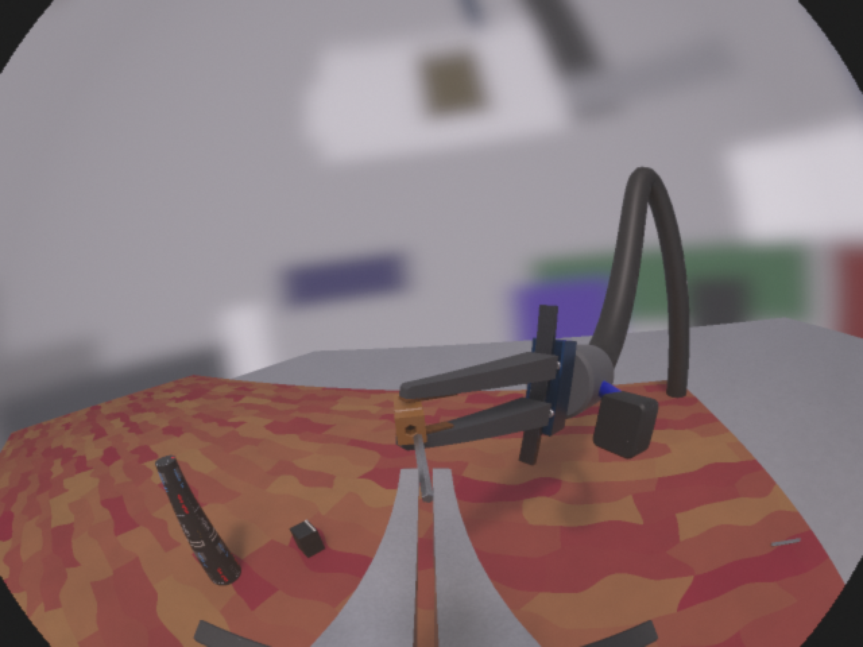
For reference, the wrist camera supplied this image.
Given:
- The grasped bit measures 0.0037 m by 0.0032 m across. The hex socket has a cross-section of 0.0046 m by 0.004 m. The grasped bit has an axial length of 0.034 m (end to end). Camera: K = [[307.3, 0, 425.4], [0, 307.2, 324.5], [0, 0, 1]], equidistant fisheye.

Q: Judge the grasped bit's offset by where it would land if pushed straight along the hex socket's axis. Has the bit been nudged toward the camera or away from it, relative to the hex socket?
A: Away from it
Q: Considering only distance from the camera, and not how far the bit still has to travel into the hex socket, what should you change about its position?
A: Move it closer to the camera
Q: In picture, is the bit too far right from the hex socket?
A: Yes
